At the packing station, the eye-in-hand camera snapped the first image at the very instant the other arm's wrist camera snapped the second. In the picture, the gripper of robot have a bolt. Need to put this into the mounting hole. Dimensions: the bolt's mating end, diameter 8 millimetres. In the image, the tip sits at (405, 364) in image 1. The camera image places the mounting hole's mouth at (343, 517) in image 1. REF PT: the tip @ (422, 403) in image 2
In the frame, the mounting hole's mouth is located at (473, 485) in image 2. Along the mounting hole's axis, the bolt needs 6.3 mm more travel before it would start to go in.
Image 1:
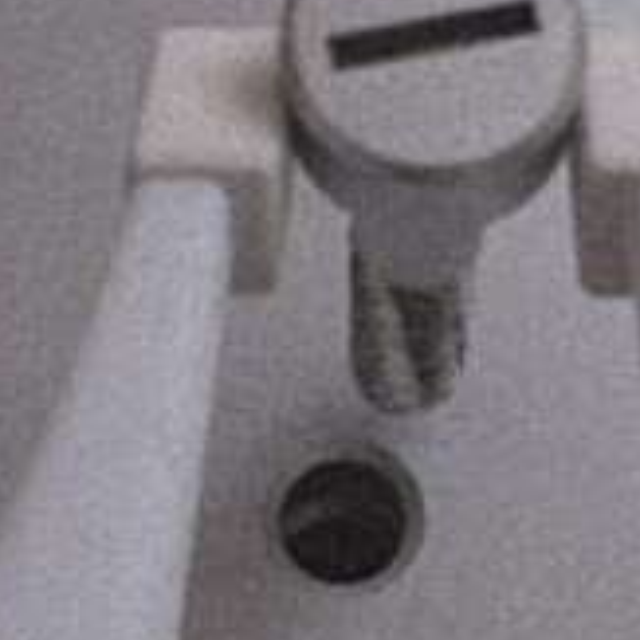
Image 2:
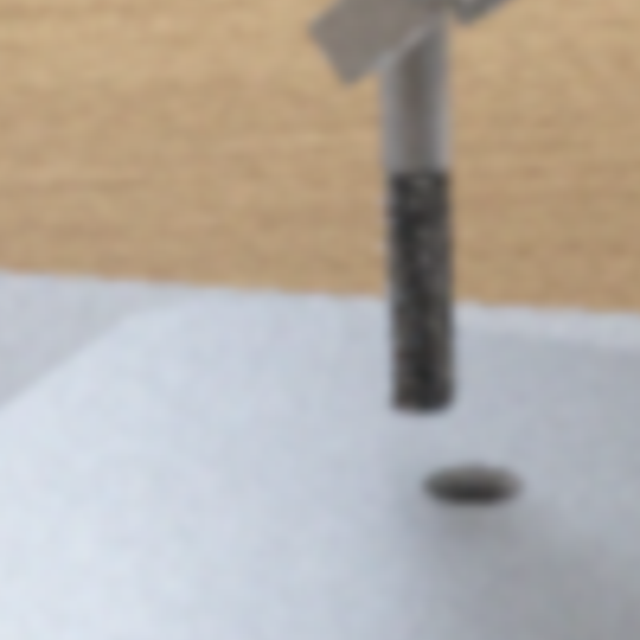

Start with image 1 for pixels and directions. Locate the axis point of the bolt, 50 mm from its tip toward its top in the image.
(430, 82)
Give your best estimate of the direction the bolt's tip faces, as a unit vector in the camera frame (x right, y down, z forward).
[-0.06, 0.37, 0.93]
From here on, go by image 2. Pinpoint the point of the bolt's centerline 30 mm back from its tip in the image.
(416, 148)
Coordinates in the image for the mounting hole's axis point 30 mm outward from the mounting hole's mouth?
(474, 225)
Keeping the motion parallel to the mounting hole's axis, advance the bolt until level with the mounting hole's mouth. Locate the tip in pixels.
(422, 455)
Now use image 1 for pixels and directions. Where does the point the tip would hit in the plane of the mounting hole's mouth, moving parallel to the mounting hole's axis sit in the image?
(400, 389)
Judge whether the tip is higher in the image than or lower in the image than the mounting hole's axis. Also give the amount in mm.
Higher, 9.4 mm
